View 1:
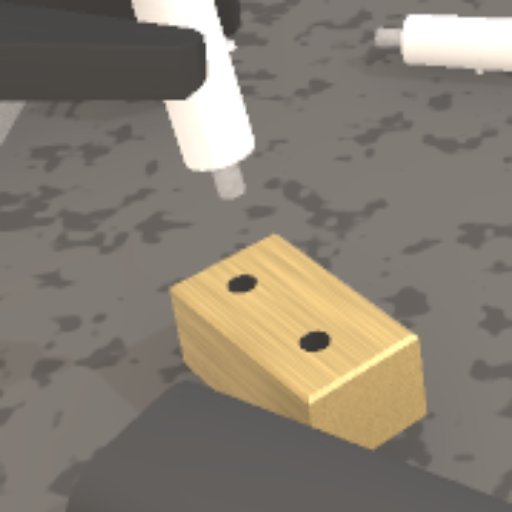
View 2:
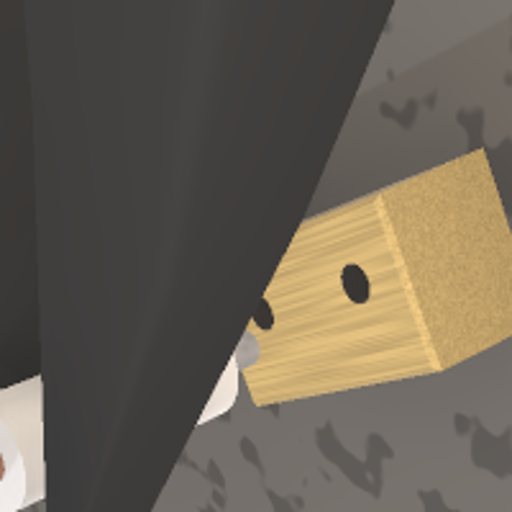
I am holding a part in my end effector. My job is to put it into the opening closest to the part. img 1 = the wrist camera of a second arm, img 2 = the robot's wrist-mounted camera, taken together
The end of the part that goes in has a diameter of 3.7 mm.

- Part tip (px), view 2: [246, 347]
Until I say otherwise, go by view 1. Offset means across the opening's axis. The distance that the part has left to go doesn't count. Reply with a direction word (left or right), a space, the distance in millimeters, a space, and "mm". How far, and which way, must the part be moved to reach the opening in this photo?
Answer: left 0.8 mm
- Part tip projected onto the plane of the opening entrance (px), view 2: [361, 293]
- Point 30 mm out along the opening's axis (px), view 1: [211, 105]
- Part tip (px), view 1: [232, 192]
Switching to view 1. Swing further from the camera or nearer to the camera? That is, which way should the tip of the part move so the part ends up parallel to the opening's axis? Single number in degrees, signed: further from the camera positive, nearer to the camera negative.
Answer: 8
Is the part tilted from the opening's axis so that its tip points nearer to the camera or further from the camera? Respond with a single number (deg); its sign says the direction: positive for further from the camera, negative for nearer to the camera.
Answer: -8
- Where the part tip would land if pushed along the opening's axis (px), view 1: [247, 279]
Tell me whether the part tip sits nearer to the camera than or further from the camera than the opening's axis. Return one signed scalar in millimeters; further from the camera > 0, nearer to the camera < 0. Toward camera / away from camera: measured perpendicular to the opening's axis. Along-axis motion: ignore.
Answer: 0.8
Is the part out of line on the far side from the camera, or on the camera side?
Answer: On the far side from the camera, 0.8 mm.
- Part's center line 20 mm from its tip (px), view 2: [96, 412]
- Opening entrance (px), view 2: [355, 283]
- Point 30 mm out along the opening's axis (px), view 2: [118, 394]
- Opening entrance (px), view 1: [242, 284]
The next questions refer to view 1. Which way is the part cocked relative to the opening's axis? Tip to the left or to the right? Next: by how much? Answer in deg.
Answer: 7° right
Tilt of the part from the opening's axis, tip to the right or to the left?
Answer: Right
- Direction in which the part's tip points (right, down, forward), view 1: [0.19, 0.91, 0.37]
